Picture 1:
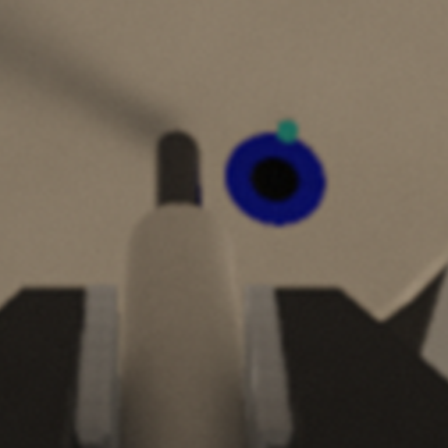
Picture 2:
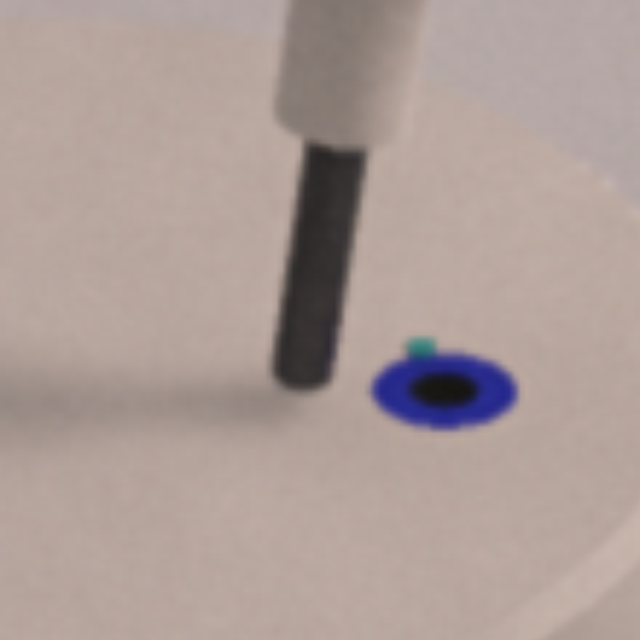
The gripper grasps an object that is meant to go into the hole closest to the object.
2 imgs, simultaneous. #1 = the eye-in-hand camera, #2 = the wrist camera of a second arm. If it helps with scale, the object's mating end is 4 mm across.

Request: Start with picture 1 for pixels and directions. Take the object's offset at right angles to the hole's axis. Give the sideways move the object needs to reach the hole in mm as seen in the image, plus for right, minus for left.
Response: +9.0 mm

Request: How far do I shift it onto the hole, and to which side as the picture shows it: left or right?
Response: 9.0 mm to the right

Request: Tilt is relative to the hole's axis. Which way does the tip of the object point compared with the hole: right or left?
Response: Left

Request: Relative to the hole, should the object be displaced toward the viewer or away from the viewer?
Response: Away from the viewer
